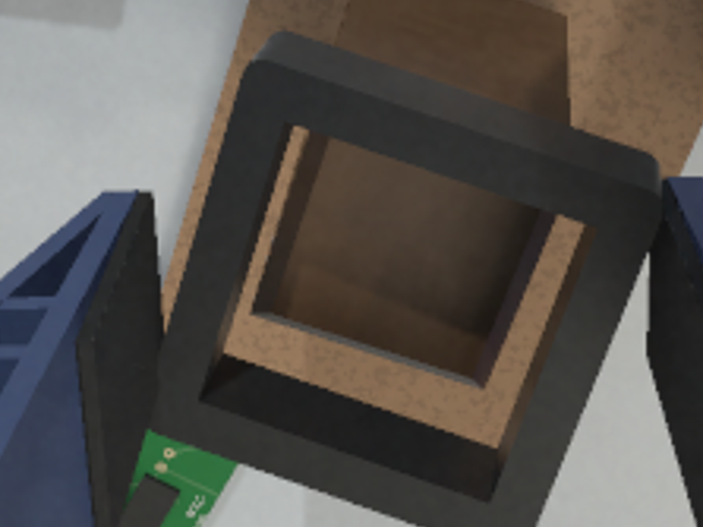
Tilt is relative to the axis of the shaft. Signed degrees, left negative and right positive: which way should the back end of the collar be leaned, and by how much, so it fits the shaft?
+3°
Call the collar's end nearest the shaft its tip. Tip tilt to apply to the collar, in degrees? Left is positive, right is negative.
+3°
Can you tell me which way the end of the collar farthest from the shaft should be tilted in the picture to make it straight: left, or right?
Right
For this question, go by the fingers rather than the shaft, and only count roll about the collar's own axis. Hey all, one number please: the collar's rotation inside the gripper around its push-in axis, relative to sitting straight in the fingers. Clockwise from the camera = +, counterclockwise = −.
19°
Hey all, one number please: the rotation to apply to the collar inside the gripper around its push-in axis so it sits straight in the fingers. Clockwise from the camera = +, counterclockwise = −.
-19°
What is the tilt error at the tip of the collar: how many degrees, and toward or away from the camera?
7° away from the camera
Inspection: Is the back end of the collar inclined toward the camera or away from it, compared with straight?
The back end is inclined 7° toward the camera.
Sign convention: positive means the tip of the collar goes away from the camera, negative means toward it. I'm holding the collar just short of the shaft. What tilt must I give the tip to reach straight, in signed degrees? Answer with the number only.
-7
